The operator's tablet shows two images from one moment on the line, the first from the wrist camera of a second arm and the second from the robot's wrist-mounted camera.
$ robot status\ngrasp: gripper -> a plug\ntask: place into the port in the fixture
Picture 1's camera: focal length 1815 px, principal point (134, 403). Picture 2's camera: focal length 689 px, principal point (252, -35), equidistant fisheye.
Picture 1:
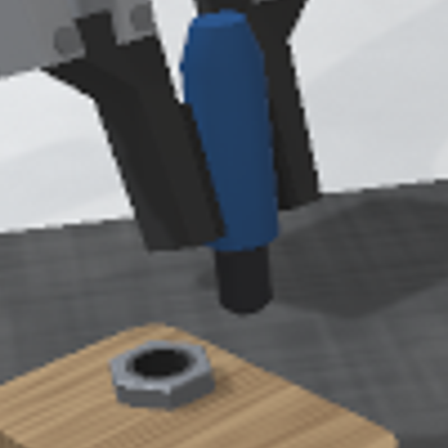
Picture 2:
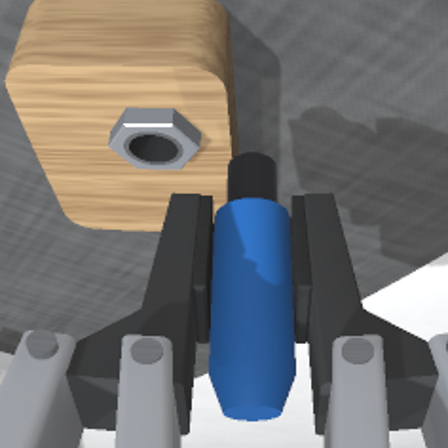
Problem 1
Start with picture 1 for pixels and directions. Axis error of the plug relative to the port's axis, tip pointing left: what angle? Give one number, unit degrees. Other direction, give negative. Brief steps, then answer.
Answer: Tip at (246, 307)
50 mm back along its center line: (219, 37)
If it were straight, that would be at (230, 42)
The difference has a component of 10.8 px left
At about 5.91 px/mm, that's 10.8 / 5.91 = 1.8 mm
Its rear end leans asin(1.8 / 50) = 2° that way, so its tip points right
Answer: -2
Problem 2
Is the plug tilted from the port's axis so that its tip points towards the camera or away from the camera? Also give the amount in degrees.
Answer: 4° towards
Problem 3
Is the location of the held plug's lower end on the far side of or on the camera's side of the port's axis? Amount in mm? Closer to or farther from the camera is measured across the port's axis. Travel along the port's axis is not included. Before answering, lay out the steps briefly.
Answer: Picture 1: tip at (246, 307), port at (160, 363)
Picture 2: tip at (252, 161), port at (153, 148)
Let g be the gap along the axis, d the offset away from picture 1's camera, and s the offset to the right in picture 1
s ≈ 16.1 mm
In picture 1 it looks 8.8 mm out along the axis: 0.88 g + 0.47 d - 0.01 s = 8.8
In picture 2 it looks 0.3 mm out along the axis: 0.83 g - 0.49 d + 0.25 s = 0.3
Solving: g = 3.2 mm, d = 13.0 mm
Answer: 13.0 mm to the far side
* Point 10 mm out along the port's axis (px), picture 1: (156, 313)
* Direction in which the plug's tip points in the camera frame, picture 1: [0.12, 0.89, 0.43]
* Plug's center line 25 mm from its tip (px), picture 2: (252, 268)
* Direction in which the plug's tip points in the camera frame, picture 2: [0.00, -0.59, 0.81]
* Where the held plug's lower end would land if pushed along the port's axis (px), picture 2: (252, 148)
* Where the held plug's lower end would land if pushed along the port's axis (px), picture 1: (247, 323)
